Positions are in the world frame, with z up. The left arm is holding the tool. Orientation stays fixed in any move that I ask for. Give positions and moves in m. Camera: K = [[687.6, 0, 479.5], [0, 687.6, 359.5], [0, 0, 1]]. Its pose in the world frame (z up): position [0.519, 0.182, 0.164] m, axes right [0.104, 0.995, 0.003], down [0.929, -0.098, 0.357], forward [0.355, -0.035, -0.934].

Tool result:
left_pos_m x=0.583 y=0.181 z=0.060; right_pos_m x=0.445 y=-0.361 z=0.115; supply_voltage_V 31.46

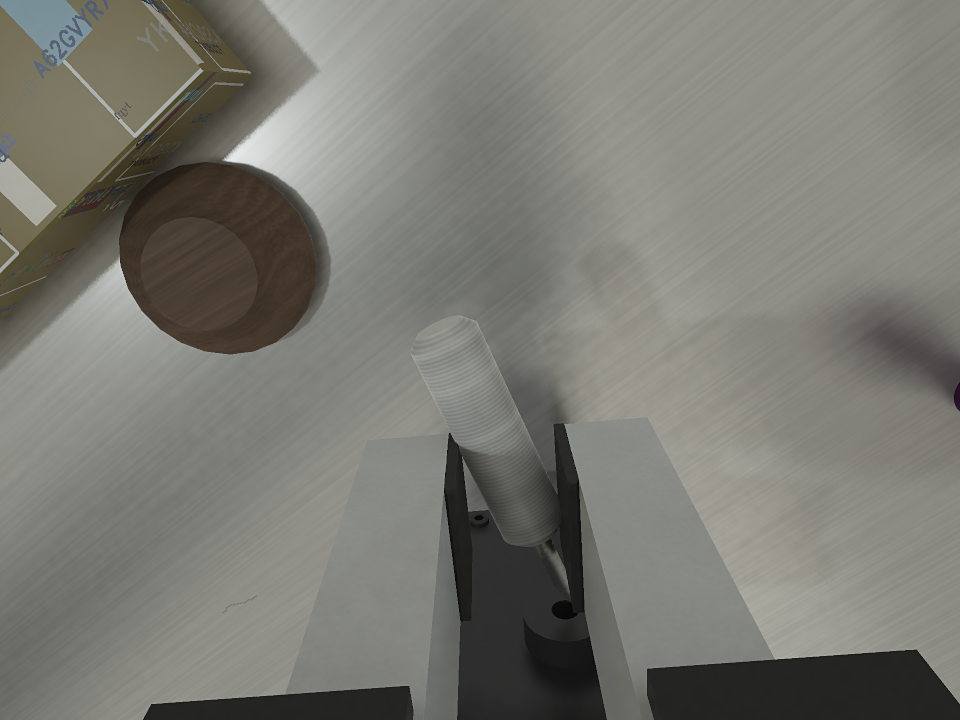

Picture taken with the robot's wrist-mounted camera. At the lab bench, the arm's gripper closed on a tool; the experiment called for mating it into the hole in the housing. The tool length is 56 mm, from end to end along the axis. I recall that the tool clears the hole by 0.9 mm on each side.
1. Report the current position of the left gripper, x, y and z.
x=0.583 y=0.181 z=0.060
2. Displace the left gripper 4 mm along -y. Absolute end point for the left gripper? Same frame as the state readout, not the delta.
x=0.583 y=0.177 z=0.060
